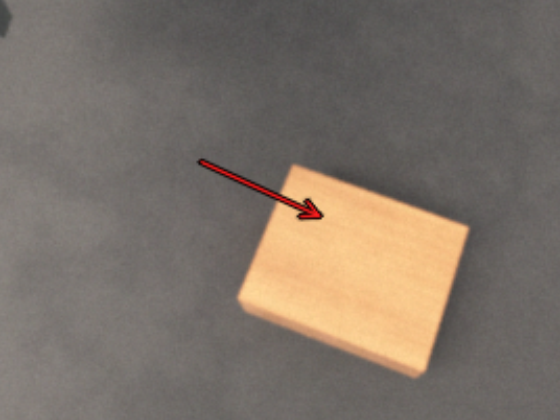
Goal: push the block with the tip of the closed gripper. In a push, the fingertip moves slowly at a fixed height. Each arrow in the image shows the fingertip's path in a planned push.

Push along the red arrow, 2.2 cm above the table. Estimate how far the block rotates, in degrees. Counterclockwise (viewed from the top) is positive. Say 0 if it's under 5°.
-9
